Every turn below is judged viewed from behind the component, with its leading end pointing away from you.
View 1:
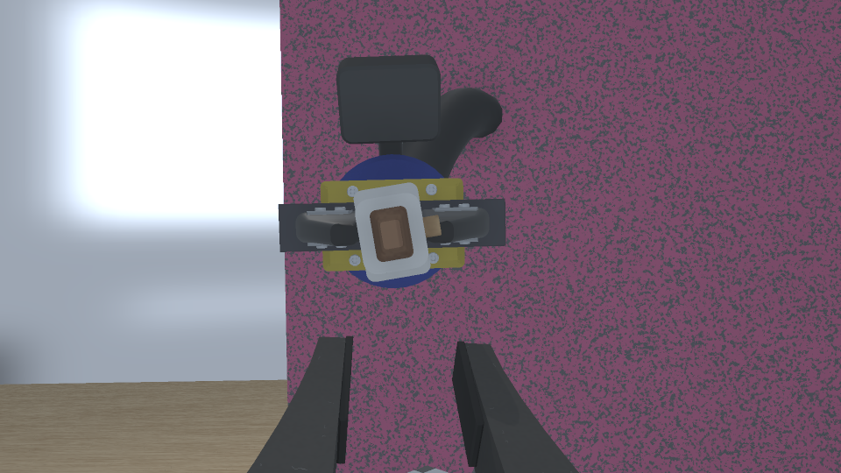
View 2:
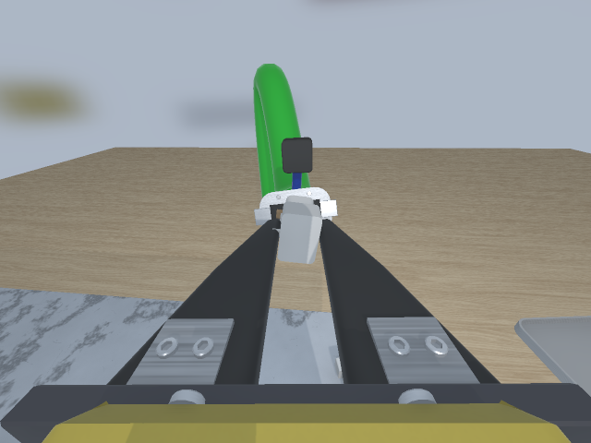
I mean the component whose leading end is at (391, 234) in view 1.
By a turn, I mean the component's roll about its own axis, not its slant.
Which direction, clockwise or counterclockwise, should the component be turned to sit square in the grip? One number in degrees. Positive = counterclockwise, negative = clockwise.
8
